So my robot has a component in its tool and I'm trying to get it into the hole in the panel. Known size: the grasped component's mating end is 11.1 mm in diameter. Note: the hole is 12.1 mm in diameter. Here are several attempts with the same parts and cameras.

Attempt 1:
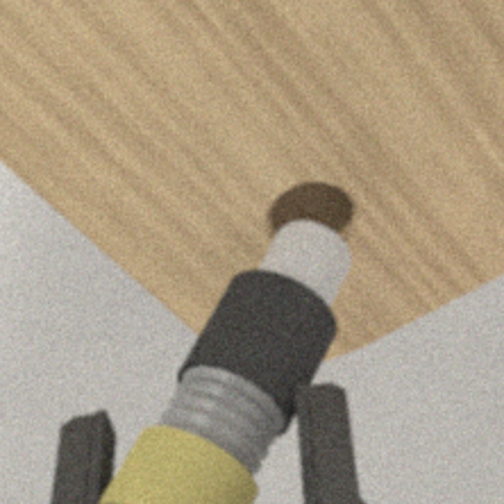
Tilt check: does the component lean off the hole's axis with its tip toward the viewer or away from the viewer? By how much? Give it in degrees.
9° toward
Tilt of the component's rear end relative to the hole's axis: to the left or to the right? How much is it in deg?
28° left
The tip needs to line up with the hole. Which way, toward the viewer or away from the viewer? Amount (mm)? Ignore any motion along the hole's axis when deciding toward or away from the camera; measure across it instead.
1.6 mm toward
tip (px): (315, 247)
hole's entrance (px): (311, 220)
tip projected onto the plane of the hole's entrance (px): (313, 229)

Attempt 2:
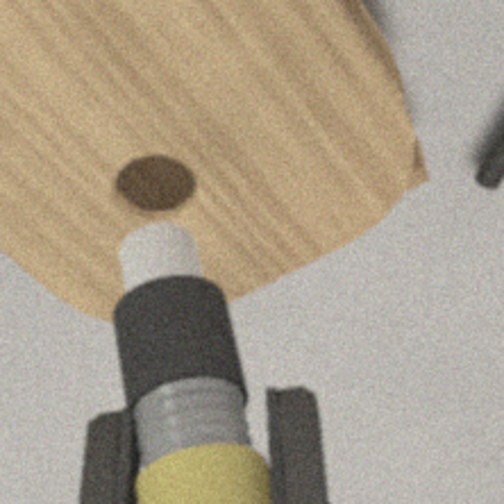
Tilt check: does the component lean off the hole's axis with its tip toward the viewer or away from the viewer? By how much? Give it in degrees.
8° toward
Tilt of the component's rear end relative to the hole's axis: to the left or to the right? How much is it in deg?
10° right
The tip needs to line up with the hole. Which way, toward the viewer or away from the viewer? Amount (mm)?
2.6 mm toward
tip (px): (157, 247)
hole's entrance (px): (155, 190)
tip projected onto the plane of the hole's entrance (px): (158, 204)

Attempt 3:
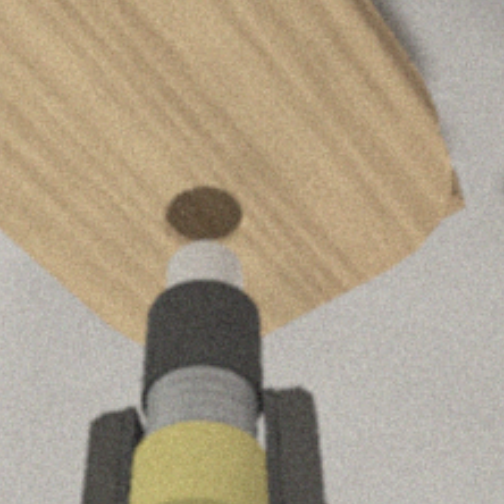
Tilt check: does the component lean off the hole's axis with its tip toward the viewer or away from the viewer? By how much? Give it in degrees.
0°
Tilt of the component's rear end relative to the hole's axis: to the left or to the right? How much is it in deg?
0°
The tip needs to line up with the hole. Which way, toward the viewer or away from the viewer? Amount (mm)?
0.1 mm away
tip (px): (204, 269)
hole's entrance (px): (204, 220)
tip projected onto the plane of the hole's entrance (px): (205, 220)

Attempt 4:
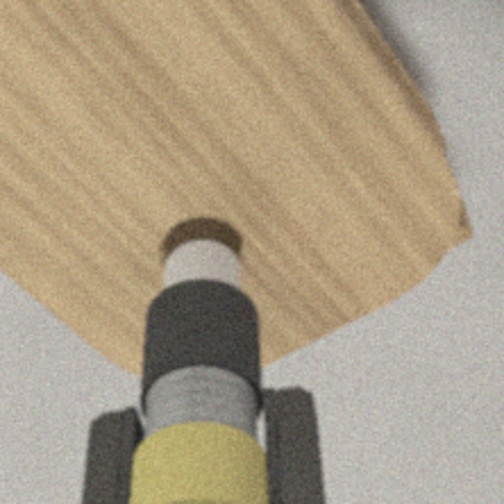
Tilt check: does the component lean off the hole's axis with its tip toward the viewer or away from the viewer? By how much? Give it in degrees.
0°
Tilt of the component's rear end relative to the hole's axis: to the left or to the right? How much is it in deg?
0°
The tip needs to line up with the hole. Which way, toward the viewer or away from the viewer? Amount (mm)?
0.0 mm
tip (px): (202, 268)
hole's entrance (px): (202, 251)
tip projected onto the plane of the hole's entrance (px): (202, 251)

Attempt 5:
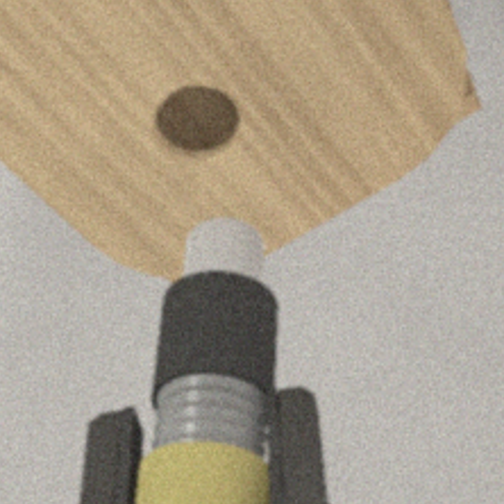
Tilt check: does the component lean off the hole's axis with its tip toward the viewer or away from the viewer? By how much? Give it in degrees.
10° toward
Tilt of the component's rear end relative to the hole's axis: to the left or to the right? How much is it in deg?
4° left
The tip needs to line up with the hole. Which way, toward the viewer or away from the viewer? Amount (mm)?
11.4 mm toward
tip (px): (225, 242)
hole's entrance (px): (197, 125)
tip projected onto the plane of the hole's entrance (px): (224, 189)

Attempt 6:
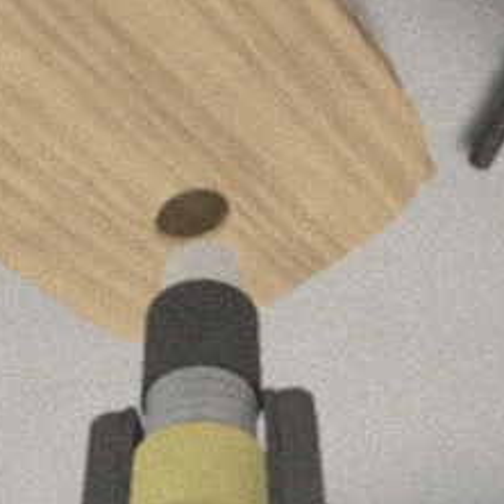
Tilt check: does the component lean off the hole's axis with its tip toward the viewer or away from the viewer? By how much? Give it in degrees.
8° away
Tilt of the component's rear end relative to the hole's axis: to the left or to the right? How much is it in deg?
10° left
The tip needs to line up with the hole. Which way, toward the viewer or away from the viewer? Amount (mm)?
2.4 mm away
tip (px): (202, 268)
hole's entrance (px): (194, 220)
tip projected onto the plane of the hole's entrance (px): (187, 211)

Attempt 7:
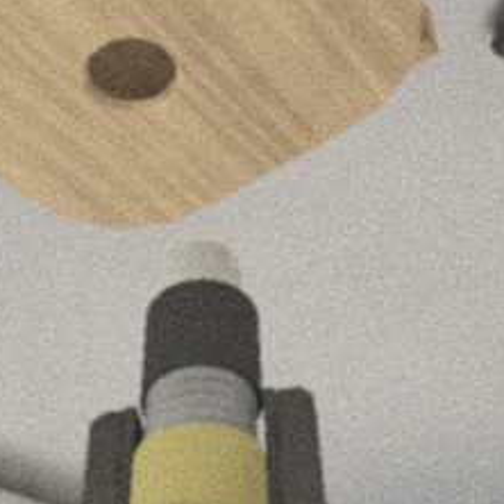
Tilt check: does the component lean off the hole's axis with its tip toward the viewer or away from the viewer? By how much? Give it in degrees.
11° away
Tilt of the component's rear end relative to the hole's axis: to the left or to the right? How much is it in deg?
2° left
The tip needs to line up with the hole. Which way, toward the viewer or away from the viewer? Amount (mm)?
26.0 mm toward
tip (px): (202, 268)
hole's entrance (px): (131, 78)
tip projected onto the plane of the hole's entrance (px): (201, 212)

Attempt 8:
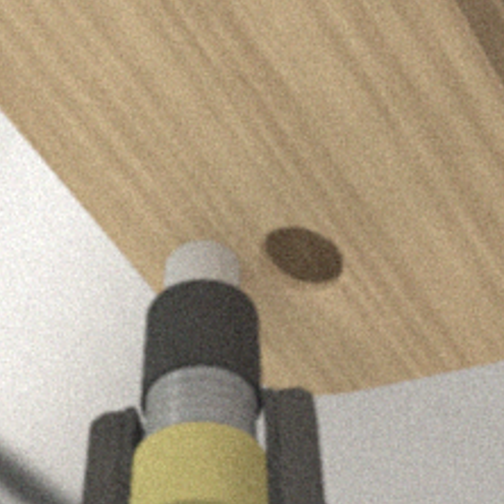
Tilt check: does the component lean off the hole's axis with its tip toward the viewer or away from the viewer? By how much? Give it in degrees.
10° away
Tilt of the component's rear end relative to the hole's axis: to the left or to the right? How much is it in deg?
18° right
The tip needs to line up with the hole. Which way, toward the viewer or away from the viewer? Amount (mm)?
7.4 mm toward
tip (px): (202, 268)
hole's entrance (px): (300, 262)
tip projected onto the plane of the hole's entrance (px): (208, 257)
